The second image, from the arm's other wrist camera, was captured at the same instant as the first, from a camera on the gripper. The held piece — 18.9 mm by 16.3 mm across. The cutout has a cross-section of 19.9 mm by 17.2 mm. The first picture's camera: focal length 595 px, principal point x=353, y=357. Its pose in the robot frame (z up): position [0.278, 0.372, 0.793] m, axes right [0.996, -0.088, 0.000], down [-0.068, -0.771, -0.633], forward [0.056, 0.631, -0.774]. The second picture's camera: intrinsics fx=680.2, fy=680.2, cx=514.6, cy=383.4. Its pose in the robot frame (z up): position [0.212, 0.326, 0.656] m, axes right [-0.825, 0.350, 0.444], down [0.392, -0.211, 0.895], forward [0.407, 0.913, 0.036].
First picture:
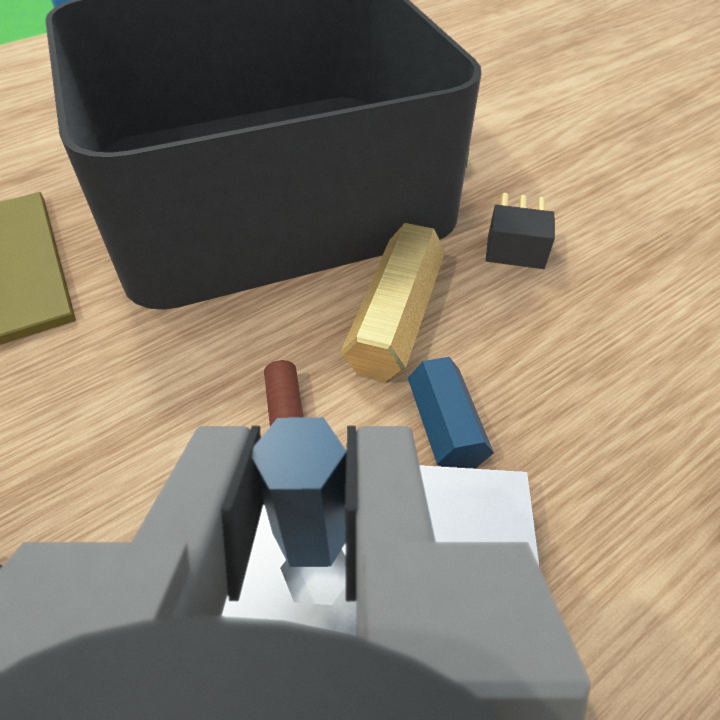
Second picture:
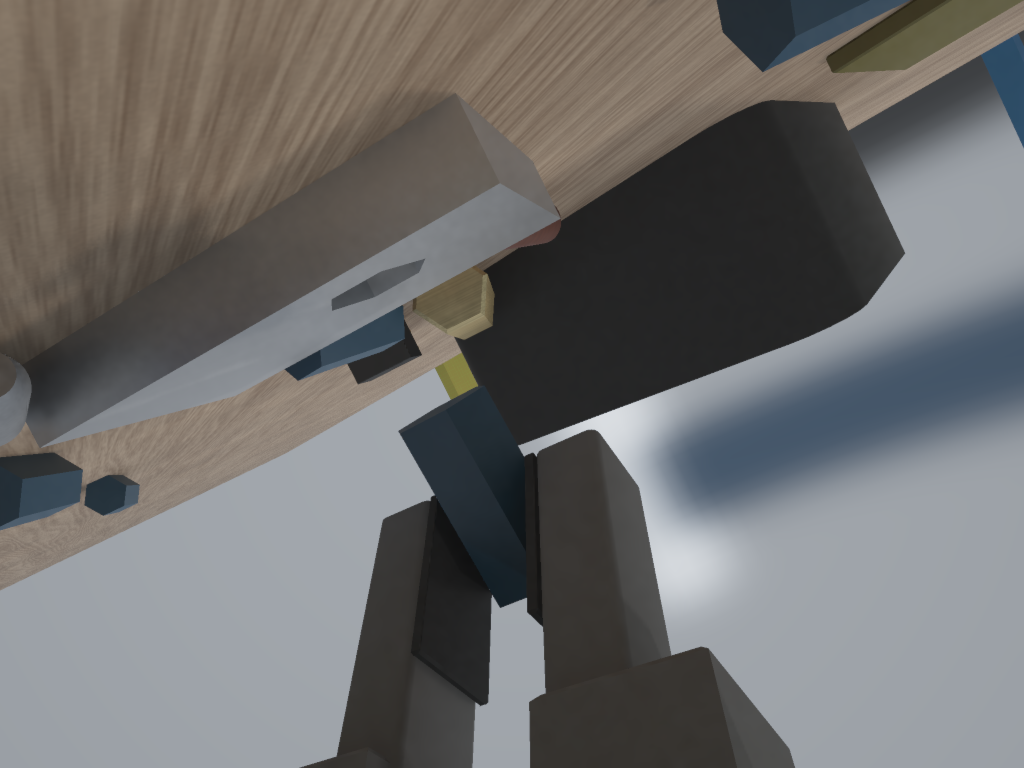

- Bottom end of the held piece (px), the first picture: x=311, y=533
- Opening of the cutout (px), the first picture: x=316, y=570
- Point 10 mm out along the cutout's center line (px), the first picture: x=314, y=556
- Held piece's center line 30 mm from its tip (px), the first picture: x=300, y=463
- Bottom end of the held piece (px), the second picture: x=440, y=408
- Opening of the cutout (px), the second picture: x=377, y=285
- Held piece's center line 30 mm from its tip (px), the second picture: x=522, y=554
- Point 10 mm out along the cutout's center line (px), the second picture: x=403, y=336
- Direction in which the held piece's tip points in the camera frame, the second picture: [-0.48, -0.87, -0.08]
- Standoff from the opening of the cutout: 24.0 mm
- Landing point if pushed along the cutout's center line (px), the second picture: x=378, y=285
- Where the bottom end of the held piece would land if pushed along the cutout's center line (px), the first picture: x=316, y=569

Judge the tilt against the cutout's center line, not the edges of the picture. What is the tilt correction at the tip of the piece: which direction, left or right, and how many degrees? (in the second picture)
Right, 3°

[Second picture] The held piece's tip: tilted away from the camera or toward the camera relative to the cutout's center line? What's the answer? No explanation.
Toward

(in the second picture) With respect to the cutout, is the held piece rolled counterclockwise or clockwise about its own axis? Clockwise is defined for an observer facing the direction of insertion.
Counterclockwise
